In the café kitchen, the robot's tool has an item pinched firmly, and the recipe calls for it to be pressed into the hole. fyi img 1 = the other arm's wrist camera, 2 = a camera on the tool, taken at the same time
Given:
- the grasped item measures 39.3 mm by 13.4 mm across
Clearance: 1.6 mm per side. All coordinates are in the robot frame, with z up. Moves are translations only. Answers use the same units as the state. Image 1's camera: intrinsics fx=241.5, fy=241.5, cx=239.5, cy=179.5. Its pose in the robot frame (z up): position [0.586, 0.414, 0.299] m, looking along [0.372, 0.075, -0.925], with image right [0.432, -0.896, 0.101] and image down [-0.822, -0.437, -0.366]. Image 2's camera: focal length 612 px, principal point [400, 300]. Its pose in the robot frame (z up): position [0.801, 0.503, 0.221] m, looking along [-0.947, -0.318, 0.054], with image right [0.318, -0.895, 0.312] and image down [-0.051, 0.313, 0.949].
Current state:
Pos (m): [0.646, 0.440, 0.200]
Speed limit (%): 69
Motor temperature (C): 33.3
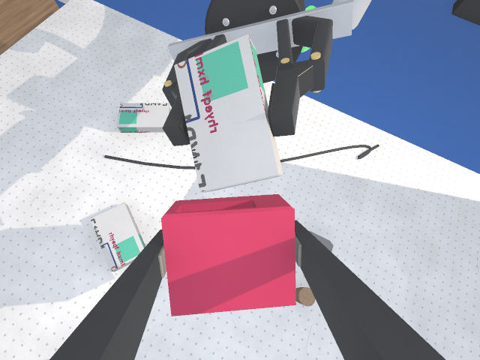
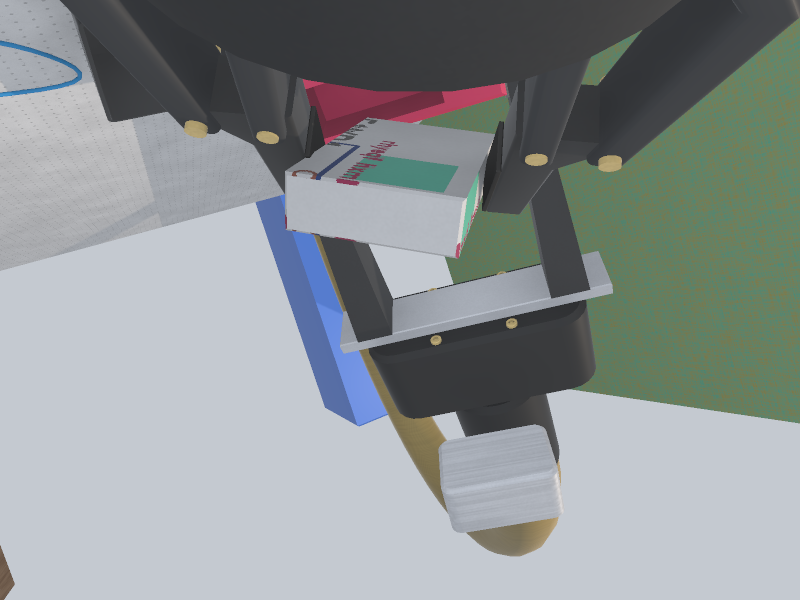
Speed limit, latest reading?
69%
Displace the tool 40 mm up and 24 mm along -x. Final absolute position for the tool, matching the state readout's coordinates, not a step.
[0.622, 0.440, 0.240]
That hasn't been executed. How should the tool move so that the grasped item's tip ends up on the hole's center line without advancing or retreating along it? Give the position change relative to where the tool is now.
[0.000, 0.015, -0.015]
